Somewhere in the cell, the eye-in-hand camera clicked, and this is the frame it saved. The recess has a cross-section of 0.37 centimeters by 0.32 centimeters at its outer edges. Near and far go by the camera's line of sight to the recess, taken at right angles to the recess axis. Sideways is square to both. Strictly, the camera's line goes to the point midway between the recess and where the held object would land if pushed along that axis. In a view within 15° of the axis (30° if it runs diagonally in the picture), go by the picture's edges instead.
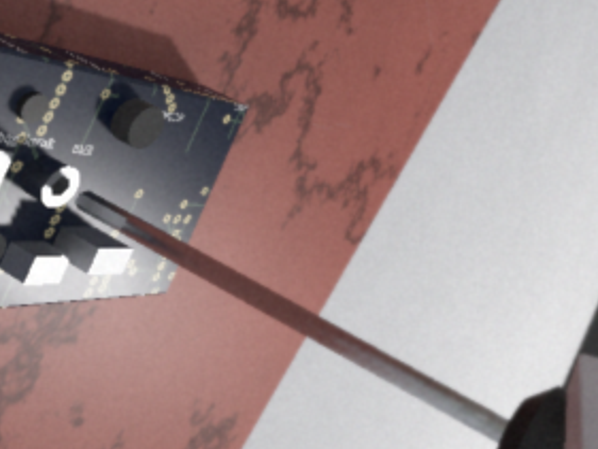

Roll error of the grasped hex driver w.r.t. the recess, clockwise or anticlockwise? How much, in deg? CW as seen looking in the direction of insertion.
Can't tell exactly from this view: probably between 6° clockwise and 29° anticlockwise. A closer look or another angle would help.
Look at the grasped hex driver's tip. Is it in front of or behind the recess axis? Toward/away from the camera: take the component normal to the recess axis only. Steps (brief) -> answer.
Leading end at [82, 199], recess at [61, 187]
Gap along the axis ≈ 2.2 mm
Pushed straight in, it lands at [72, 193]
Its miss has a component of 12.9 px away from the viewer
Scale that way ≈ 4.48 px/mm
Offset = 12.9 / 4.48 = 2.9 mm
=> Behind
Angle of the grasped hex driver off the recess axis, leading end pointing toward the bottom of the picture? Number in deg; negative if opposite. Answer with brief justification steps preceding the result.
Leading end at [82, 199]
50 mm back along its center line: [348, 345]
If it were straight, that would be at [347, 348]
The difference has a component of 2.5 px toward the top of the picture
At about 8.03 px/mm, that's 2.5 / 8.03 = 0.3 mm
Its back end leans asin(0.3 / 50) = 0° that way
=> 0
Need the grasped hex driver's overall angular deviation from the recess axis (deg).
0°
